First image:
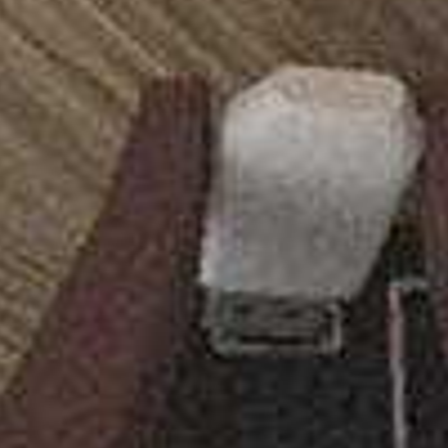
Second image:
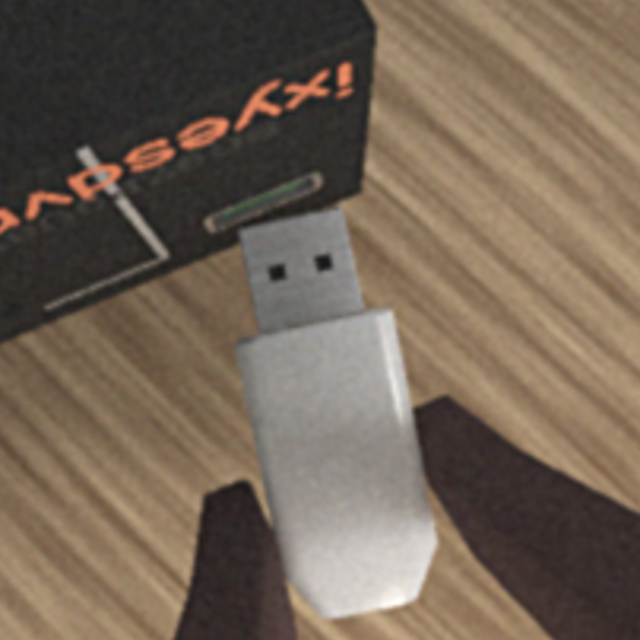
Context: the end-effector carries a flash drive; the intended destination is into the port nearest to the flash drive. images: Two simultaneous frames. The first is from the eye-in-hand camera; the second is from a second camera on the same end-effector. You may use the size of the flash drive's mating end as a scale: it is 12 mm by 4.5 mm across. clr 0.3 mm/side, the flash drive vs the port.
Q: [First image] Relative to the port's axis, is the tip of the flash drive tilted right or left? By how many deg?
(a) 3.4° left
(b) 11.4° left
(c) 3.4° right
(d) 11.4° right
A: b
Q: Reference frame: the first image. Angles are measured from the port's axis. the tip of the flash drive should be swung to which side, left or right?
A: right
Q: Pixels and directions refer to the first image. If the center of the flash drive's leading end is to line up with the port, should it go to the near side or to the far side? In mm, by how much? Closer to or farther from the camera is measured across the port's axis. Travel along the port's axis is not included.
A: 0 mm
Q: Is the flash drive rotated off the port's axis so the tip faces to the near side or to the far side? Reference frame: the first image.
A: near side
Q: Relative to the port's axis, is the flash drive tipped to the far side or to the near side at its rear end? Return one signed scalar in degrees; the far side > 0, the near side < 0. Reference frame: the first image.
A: 10.1
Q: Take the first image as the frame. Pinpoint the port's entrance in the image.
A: [277, 327]
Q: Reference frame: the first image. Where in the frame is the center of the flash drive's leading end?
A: [259, 318]
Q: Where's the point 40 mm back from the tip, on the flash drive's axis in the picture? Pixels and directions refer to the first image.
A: [327, 125]
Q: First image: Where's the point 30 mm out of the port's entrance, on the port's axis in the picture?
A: [271, 240]
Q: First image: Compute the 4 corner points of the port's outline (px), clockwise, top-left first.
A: [222, 306], [334, 308], [334, 346], [220, 344]
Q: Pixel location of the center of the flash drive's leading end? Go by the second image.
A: [289, 218]
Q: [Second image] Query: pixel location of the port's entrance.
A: [263, 202]
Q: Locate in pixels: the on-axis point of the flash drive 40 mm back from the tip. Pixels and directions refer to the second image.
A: [359, 558]
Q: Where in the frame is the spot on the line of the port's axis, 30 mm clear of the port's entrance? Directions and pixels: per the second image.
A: [367, 449]
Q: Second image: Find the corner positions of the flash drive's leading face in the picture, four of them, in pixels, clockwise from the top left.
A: [236, 228], [342, 205], [339, 209], [238, 231]
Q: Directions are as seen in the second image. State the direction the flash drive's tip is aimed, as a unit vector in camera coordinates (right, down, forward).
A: [-0.21, -0.98, 0.04]
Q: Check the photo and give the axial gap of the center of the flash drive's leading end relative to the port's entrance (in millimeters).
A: 3 mm
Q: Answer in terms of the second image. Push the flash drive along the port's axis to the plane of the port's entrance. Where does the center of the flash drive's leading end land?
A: [279, 196]
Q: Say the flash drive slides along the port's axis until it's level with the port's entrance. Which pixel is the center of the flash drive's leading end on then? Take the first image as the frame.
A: [260, 326]
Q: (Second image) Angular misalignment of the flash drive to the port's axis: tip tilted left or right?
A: right
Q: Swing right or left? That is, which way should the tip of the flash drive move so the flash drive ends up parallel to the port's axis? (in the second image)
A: left
